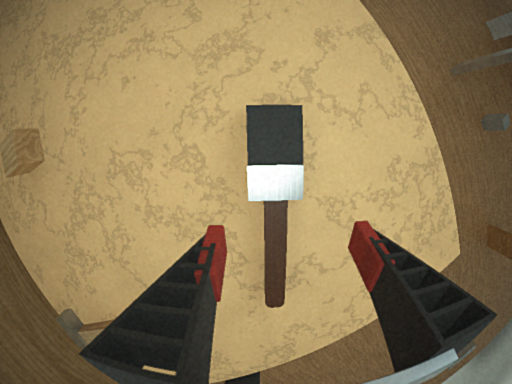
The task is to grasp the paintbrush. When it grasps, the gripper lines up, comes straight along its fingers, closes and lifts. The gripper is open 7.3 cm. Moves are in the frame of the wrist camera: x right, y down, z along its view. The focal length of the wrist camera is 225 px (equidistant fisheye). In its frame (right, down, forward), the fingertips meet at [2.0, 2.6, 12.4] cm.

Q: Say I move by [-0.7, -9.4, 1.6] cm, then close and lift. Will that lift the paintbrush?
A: No

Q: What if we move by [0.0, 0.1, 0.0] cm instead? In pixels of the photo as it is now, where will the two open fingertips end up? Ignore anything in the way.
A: [226, 241] and [350, 236]

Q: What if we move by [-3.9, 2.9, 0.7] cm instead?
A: [170, 278] and [284, 281]

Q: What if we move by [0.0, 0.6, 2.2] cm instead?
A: [230, 241] and [337, 237]

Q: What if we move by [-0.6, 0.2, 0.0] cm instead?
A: [214, 242] and [340, 239]
